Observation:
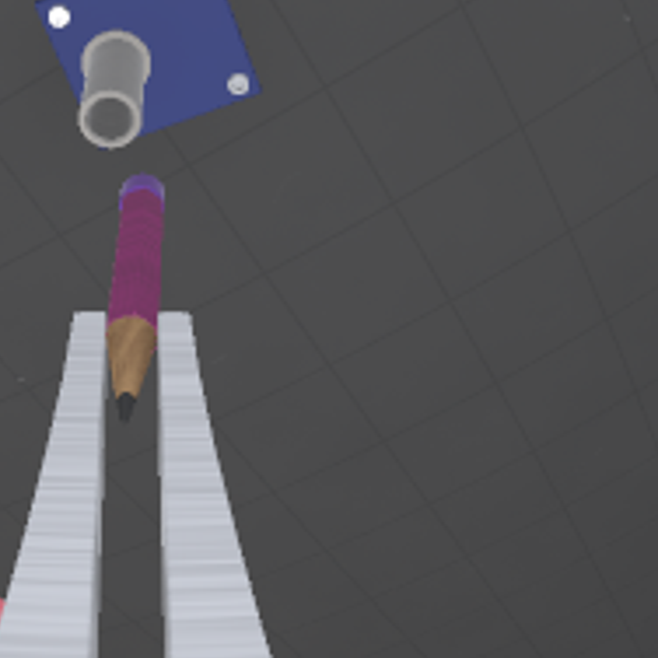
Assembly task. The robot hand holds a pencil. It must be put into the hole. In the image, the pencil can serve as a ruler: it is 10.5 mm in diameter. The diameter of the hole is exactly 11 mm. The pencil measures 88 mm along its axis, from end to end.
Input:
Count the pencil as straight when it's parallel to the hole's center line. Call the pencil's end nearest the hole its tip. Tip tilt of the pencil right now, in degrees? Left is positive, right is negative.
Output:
-2°
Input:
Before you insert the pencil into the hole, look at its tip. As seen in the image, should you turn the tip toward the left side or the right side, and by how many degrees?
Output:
The left side, 2 degrees
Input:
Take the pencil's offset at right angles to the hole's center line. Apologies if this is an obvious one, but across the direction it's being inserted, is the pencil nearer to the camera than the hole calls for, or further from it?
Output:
further
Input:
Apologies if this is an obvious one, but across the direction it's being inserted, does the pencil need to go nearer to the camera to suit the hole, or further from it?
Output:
nearer
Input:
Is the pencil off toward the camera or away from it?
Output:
away
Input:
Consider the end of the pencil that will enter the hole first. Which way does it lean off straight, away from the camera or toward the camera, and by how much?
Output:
Away from the camera, 4°
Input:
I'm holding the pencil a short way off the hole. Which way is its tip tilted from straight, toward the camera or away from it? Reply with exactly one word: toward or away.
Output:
away
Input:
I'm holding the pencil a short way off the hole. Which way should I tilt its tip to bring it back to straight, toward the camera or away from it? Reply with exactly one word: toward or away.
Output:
toward
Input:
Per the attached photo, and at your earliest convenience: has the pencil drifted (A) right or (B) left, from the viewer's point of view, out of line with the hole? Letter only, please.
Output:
A
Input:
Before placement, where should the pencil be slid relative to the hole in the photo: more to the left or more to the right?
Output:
It should be slid more to the left.
